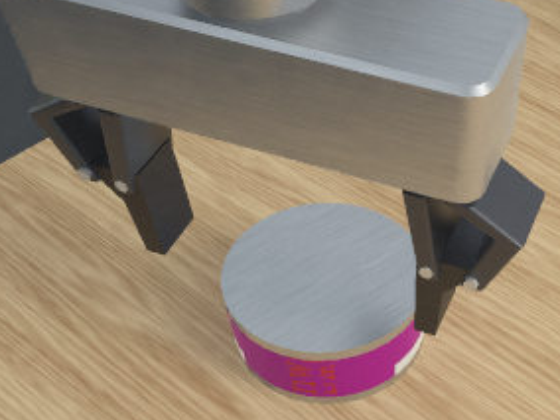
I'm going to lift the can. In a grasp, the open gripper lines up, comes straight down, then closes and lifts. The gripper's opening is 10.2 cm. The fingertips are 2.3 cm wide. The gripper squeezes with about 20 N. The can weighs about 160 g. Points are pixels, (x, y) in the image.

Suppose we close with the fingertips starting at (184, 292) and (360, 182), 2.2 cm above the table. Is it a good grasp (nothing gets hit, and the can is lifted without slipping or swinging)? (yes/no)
no
